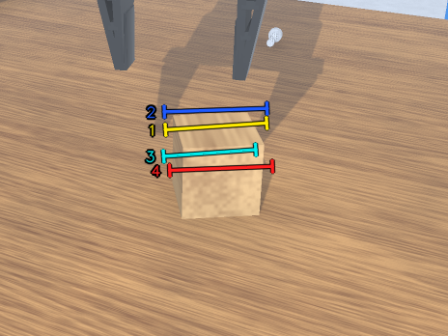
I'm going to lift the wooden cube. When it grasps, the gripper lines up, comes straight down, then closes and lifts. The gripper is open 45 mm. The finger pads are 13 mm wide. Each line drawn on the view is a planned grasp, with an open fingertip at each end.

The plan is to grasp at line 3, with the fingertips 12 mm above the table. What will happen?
It's held firmly, and lifts cleanly.
